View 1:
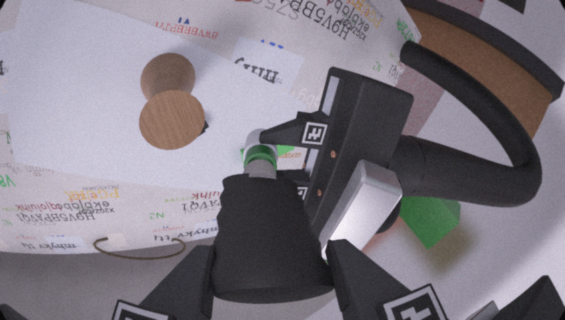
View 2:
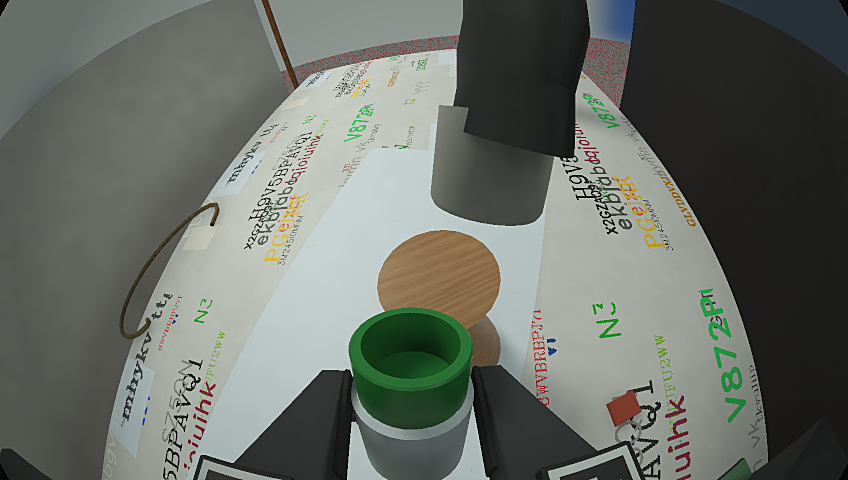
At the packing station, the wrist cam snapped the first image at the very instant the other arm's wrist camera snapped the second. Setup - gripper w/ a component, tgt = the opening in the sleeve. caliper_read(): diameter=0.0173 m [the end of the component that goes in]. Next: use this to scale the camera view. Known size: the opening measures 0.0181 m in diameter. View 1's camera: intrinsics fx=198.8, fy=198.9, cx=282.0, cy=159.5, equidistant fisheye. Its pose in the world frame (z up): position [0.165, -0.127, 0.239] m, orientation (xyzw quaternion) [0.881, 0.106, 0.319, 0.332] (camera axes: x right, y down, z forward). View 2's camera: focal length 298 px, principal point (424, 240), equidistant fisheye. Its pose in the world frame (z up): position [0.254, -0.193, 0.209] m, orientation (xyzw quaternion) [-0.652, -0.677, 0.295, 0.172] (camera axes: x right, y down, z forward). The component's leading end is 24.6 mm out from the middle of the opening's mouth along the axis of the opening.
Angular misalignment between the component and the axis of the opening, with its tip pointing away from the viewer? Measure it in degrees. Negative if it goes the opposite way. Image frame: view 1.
4.1
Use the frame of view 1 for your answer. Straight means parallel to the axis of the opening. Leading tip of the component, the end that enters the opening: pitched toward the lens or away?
Away
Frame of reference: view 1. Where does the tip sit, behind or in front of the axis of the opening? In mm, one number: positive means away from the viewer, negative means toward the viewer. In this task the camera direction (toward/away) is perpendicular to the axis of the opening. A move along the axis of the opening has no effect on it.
-12
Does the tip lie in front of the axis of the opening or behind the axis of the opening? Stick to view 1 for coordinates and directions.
In front
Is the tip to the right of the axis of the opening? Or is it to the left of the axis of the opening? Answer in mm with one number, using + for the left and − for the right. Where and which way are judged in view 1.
1
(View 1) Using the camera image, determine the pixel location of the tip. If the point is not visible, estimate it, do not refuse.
(259, 173)
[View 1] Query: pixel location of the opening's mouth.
(260, 167)
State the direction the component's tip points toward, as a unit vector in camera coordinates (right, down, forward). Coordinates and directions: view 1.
[-0.16, -0.45, 0.88]
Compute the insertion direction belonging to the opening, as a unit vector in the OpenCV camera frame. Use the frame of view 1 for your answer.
[-0.08, -0.51, 0.86]
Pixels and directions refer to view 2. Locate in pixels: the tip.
(486, 204)
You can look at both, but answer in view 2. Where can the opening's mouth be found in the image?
(410, 341)
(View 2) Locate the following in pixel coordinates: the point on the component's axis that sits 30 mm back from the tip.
(509, 8)
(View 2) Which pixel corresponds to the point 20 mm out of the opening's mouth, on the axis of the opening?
(407, 238)
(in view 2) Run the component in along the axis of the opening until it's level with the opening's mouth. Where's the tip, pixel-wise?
(474, 332)
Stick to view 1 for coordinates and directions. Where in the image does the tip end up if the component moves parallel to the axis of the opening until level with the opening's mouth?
(260, 151)
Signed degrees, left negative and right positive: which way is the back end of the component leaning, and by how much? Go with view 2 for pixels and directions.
+5.0°
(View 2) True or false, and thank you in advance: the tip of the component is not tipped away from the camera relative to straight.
False
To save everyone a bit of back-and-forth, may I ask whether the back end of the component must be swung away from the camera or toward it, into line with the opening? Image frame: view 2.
Away
